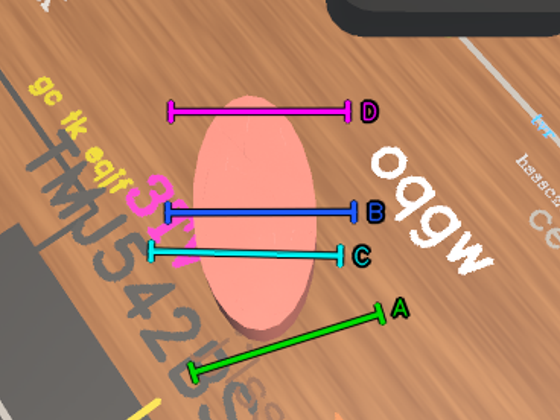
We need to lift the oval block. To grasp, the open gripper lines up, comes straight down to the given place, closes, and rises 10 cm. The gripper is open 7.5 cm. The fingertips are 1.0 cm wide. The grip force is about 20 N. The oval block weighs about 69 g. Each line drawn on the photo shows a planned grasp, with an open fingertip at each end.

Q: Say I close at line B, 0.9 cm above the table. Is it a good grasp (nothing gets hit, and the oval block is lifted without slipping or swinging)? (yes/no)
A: yes
